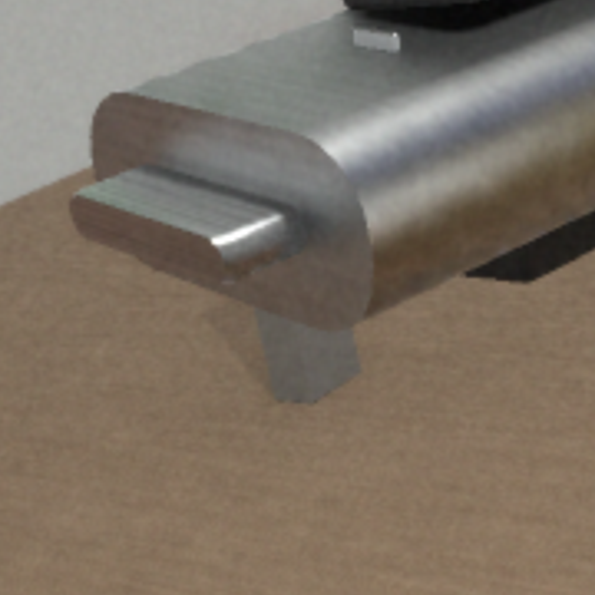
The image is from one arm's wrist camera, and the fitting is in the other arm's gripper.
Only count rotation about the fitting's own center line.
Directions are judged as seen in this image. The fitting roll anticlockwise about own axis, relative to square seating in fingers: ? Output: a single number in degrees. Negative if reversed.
-9

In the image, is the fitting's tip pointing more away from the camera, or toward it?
Toward
